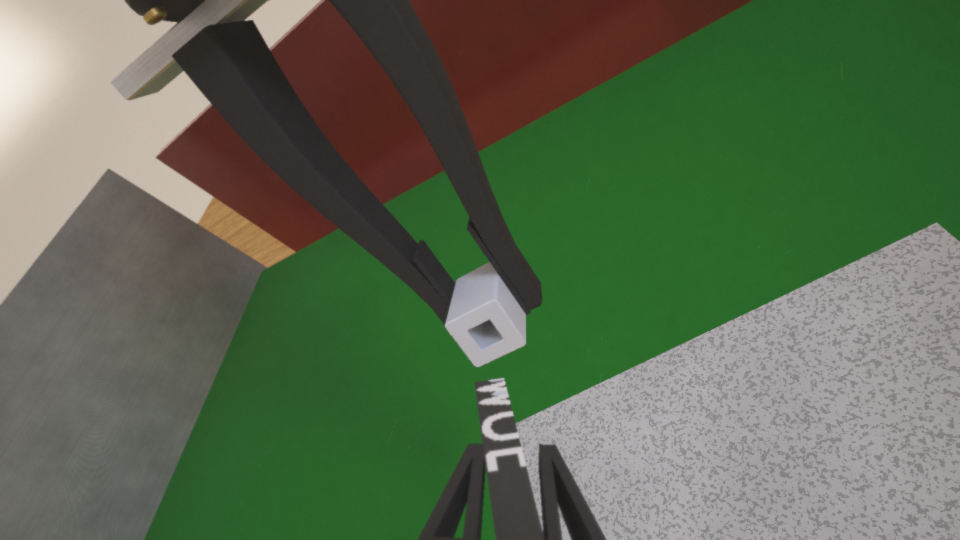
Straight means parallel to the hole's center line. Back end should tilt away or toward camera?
away
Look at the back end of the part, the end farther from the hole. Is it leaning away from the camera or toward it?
Toward it
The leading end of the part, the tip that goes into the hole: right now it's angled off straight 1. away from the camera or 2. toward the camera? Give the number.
1
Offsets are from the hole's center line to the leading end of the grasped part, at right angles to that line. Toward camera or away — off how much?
2 mm toward the camera.
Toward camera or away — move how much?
2 mm away from the camera.
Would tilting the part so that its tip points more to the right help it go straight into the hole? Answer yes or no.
yes
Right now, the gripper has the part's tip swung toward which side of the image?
Left
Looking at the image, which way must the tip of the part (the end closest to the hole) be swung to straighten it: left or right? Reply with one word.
right
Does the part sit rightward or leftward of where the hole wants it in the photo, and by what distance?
Rightward, 3 mm
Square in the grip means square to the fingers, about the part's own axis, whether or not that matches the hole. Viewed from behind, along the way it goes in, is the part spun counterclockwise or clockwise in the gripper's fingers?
counterclockwise
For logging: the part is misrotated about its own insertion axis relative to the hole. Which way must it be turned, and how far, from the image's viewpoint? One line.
counterclockwise 25 degrees
